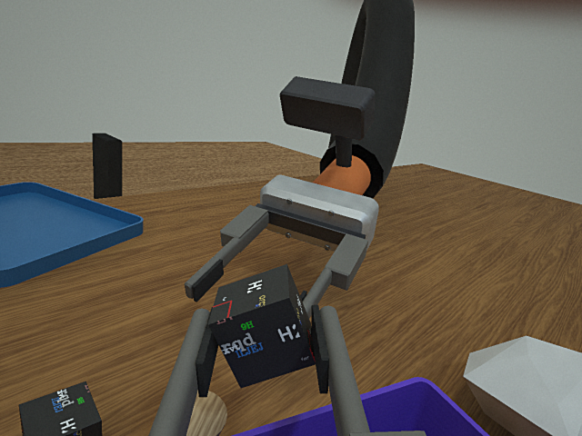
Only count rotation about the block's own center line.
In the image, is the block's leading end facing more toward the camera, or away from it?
away
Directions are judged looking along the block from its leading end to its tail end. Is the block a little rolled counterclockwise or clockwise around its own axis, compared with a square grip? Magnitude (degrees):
clockwise, 20°
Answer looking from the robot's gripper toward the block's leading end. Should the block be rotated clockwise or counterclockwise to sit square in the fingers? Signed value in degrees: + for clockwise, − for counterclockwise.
+20
